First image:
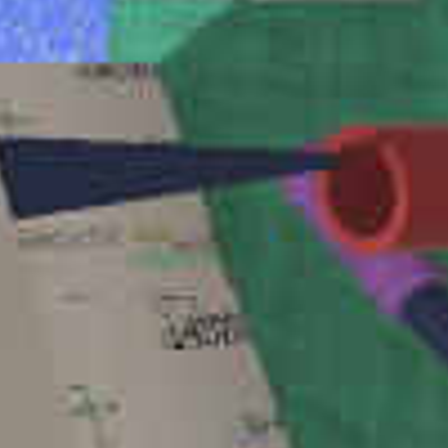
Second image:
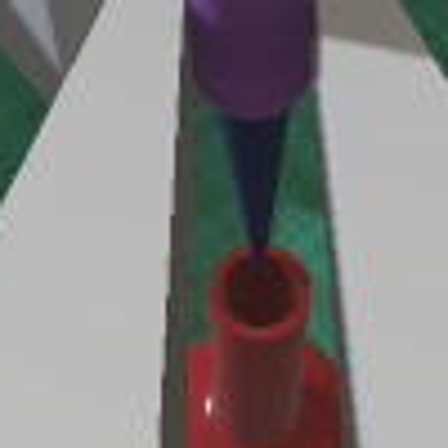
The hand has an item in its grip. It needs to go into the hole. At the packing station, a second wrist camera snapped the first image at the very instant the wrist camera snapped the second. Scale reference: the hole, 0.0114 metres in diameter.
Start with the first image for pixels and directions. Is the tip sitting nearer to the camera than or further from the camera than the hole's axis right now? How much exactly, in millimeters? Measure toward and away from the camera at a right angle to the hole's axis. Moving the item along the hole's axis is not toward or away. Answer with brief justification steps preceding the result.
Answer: The first image: tip at [330, 160], hole at [360, 189]
The second image: tip at [258, 256], hole at [259, 289]
Let g be the gap along the axis, d the offset away from the first image's camera, and s the offset downward in the first image
s ≈ -3.4 mm
In the first image it looks 3.0 mm out along the axis: 0.73 g + 0.68 d + 0.01 s = 3.0
In the second image it looks -0.2 mm across the axis (right is positive): -0.8 d - 0.6 s = -0.2
Solving: g = 1.5 mm, d = 2.8 mm
Final answer: Further, 2.8 mm
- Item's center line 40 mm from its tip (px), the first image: [39, 176]
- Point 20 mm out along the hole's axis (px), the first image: [222, 195]
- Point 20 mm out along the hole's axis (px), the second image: [261, 230]
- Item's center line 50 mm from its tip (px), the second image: [252, 77]
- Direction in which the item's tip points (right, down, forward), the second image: [0.01, 0.57, 0.82]
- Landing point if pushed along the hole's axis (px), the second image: [258, 260]
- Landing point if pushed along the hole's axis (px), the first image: [340, 160]
